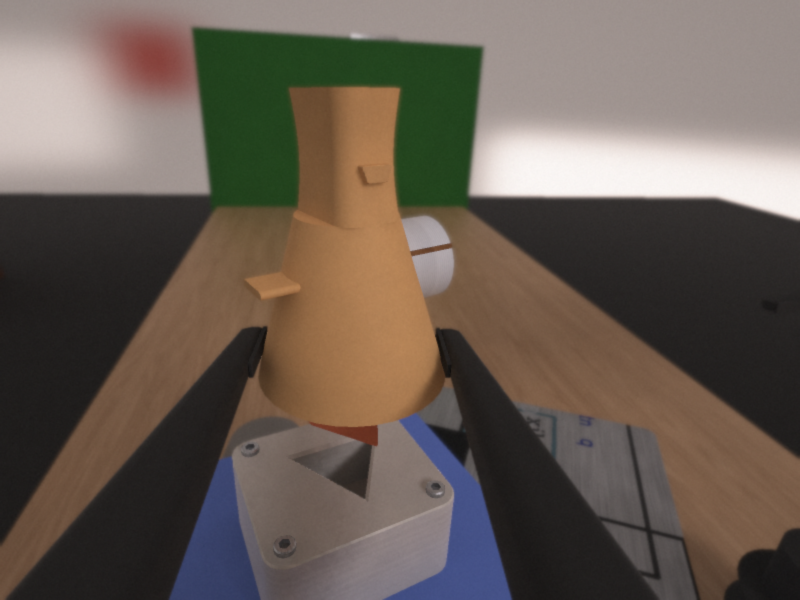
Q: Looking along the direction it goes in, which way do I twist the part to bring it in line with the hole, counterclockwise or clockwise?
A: Twist it 7° clockwise.
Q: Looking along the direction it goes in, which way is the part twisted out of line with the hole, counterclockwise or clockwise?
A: It's twisted 7° counterclockwise out of line.
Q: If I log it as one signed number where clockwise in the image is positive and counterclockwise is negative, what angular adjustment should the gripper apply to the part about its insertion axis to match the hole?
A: 7°
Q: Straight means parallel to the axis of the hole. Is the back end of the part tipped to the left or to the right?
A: left
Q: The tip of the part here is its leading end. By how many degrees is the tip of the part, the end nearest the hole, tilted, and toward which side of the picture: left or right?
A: 2° to the right
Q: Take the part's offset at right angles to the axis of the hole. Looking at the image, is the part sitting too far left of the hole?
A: No
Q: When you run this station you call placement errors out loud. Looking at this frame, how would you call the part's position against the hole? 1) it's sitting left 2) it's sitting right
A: 2
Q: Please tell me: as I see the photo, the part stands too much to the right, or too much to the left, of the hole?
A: Too much to the right
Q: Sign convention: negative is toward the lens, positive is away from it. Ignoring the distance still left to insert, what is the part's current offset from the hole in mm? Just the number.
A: -1.9
